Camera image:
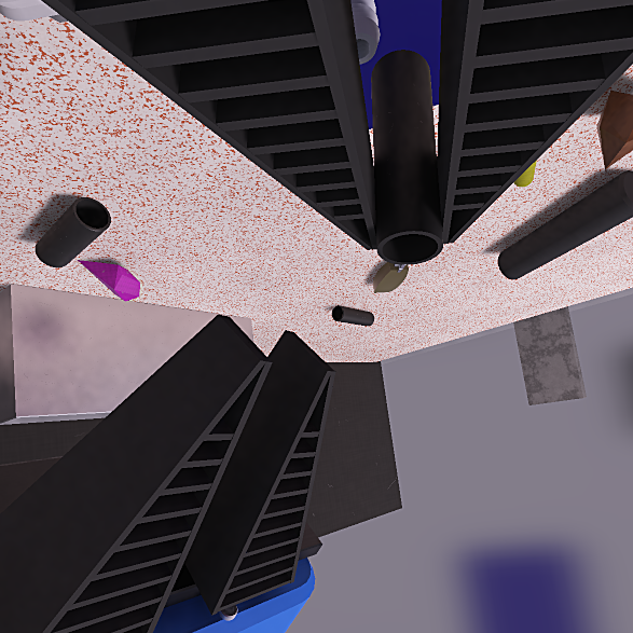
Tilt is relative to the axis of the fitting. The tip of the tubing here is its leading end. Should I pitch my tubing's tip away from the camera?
No.
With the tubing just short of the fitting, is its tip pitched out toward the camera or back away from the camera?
Back away from the camera
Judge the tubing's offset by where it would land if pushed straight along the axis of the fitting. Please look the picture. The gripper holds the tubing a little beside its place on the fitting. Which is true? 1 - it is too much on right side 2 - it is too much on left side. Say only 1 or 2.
1
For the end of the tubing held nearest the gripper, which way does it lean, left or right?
left
